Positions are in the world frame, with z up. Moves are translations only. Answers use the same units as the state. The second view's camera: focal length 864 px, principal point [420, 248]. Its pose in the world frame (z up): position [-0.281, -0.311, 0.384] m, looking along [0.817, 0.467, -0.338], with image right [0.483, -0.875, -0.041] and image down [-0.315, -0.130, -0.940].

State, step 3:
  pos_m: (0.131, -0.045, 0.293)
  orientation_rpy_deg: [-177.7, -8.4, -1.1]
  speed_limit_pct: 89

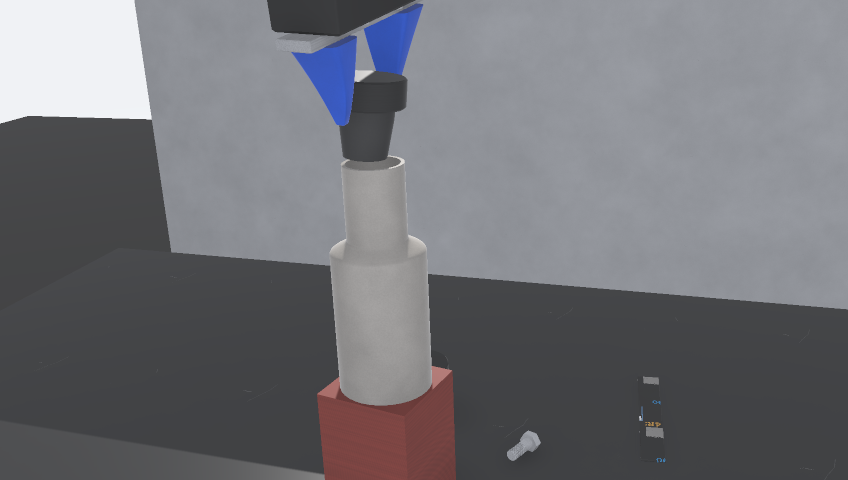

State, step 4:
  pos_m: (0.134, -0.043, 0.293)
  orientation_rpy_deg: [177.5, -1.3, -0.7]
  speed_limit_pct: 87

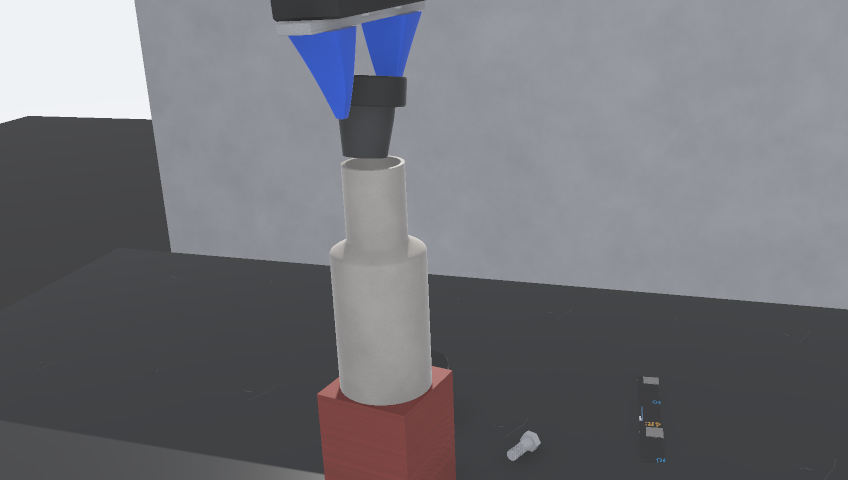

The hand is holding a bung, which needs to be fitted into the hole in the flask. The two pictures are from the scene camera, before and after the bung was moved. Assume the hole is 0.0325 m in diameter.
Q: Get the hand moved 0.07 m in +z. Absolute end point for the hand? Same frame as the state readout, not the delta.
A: (0.134, -0.043, 0.363)

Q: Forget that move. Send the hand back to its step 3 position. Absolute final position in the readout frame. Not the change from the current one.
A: (0.131, -0.045, 0.293)
